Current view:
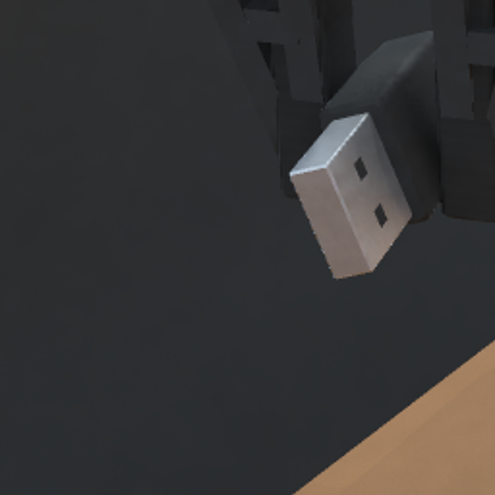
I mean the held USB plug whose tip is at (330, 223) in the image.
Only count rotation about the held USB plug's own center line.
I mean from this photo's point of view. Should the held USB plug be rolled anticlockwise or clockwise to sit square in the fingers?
Clockwise
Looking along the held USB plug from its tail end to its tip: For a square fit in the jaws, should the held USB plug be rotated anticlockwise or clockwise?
Anticlockwise
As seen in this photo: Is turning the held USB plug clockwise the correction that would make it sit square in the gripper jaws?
Yes
